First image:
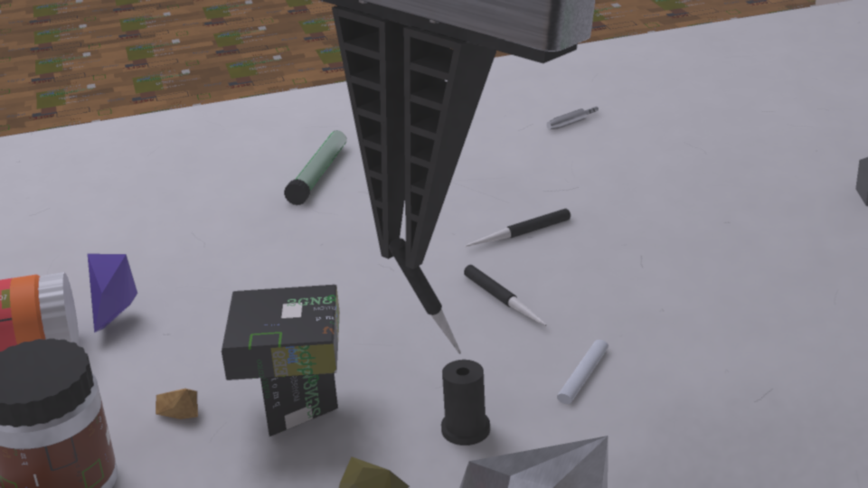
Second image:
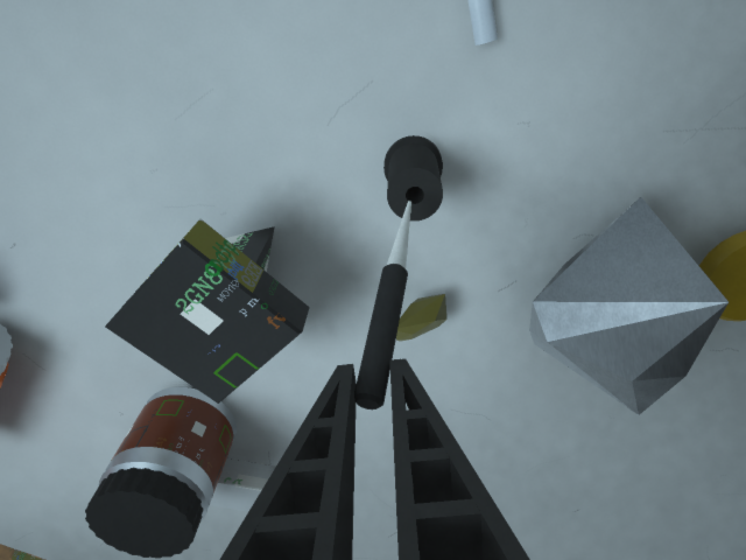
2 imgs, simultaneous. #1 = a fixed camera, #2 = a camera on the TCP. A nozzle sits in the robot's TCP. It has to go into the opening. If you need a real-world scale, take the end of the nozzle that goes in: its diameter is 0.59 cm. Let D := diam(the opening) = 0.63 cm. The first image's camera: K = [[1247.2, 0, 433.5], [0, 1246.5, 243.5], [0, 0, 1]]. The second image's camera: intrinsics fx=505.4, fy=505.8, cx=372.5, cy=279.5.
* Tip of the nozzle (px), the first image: [460, 353]
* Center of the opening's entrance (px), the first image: [462, 371]
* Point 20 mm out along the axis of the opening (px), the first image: [460, 335]
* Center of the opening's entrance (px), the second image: [414, 195]
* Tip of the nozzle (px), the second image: [409, 202]
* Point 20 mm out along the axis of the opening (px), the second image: [416, 218]
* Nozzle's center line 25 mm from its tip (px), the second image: [397, 259]
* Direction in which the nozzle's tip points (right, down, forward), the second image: [0.18, -0.77, 0.61]
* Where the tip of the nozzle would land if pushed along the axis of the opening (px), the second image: [409, 192]
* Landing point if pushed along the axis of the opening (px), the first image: [460, 369]

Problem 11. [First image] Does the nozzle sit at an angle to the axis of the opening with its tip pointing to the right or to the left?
Right

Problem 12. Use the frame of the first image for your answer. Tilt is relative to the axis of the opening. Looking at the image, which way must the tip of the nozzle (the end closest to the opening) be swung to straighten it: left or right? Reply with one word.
left

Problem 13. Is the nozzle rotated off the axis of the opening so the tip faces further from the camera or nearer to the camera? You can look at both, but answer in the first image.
Further

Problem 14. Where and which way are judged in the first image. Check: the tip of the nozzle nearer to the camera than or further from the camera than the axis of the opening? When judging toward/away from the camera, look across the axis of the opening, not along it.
Further

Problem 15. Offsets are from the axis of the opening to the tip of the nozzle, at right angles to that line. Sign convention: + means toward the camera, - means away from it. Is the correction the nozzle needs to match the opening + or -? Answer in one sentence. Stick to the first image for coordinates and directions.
The correction is +.

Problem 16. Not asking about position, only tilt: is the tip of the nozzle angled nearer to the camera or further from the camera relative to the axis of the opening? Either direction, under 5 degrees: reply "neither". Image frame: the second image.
Nearer

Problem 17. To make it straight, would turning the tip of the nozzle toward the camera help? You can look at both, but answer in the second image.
No

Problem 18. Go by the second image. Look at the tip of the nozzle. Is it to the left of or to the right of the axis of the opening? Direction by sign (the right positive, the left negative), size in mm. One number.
-2

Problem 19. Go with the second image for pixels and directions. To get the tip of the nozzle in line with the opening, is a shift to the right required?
Yes
